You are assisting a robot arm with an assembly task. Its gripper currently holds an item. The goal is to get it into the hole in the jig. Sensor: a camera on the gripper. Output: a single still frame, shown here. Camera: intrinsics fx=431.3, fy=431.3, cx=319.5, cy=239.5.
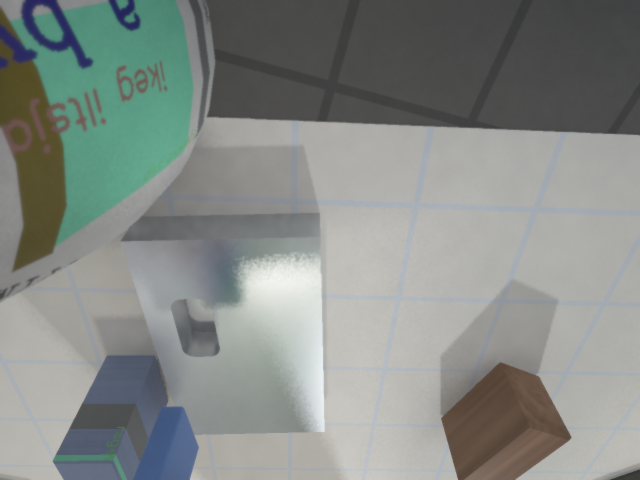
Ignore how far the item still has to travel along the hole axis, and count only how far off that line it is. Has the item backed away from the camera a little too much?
Yes
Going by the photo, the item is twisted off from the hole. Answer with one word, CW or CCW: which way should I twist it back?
CW
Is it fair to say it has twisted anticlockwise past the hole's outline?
Yes
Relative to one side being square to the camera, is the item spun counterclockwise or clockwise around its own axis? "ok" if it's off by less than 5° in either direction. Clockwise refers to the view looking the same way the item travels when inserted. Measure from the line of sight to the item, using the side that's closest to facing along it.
Counterclockwise
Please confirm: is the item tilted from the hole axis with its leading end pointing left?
No
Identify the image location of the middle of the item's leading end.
(180, 428)
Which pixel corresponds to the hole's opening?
(196, 329)
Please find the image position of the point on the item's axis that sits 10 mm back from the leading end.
(169, 462)
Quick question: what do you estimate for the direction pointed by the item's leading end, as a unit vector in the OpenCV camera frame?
[0.03, -0.54, 0.84]
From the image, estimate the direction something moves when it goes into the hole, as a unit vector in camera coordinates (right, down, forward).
[-0.01, -0.55, 0.83]
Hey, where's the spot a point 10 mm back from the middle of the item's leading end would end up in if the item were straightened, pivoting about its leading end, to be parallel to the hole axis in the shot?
(171, 462)
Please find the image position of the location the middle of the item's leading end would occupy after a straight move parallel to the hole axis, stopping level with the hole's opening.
(202, 352)
